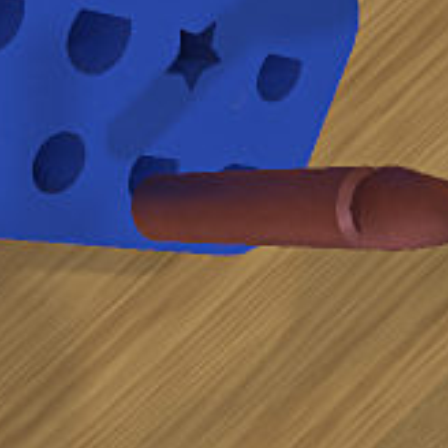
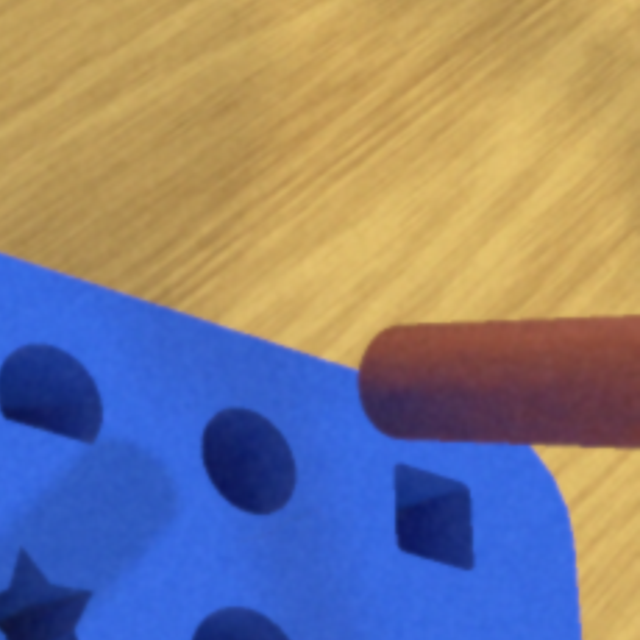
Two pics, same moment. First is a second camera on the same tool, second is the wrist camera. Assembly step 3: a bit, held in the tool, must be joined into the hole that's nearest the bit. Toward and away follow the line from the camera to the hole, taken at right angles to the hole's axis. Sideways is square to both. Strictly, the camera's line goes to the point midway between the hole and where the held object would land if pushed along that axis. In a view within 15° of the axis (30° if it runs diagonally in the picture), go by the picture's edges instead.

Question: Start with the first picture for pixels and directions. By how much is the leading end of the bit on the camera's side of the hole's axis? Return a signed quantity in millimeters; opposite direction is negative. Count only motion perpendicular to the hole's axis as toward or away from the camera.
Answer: 0

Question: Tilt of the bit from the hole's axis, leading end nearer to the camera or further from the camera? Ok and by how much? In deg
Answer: 11° further

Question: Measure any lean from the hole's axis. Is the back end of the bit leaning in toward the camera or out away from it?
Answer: toward

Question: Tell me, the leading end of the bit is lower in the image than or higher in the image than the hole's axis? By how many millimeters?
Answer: 0 mm

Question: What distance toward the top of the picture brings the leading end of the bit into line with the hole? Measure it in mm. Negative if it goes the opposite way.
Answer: 0
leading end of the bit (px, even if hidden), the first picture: (152, 207)
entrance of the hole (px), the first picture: (59, 163)
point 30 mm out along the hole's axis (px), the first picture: (217, 241)
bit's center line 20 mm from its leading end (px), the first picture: (278, 207)
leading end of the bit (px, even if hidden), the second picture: (394, 382)
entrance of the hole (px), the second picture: (249, 460)
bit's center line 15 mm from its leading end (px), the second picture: (552, 382)
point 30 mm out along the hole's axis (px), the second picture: (508, 324)
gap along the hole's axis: 19 mm
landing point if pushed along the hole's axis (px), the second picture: (245, 460)
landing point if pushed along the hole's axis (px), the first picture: (61, 162)

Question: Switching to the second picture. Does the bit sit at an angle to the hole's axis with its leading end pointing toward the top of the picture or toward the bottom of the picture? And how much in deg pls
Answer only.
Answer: 19° up
